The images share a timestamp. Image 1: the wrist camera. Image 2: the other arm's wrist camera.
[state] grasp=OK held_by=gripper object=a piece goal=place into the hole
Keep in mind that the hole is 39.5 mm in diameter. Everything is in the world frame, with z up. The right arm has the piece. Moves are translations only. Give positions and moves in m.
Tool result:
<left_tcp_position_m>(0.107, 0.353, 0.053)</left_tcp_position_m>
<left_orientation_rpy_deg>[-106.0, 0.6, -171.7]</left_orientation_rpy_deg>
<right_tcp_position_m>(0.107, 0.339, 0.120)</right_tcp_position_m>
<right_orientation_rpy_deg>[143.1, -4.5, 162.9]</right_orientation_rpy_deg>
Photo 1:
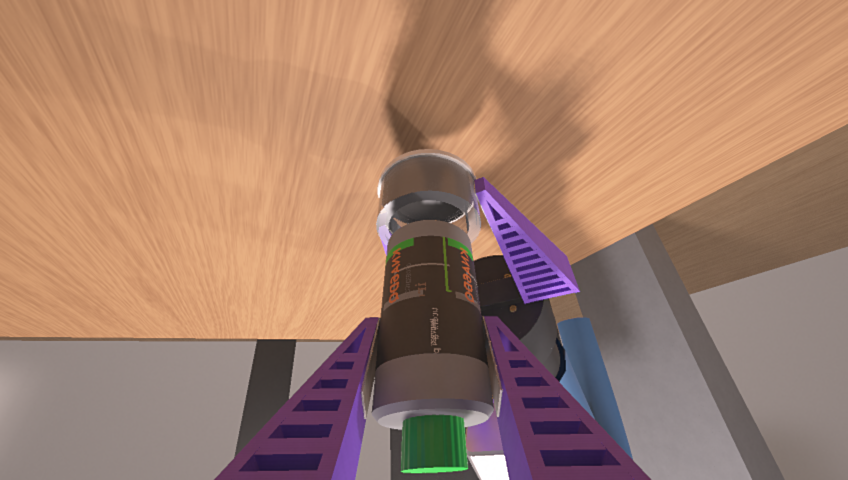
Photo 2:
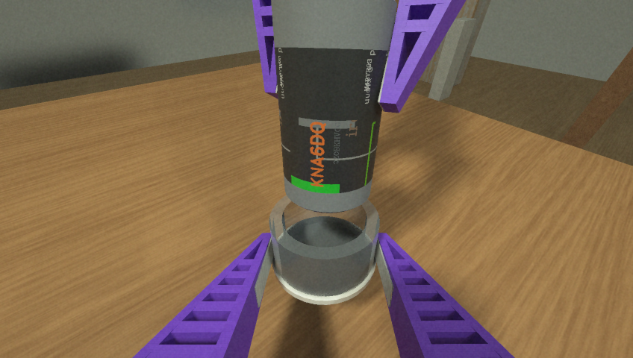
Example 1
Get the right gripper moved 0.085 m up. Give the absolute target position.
(0.107, 0.339, 0.205)
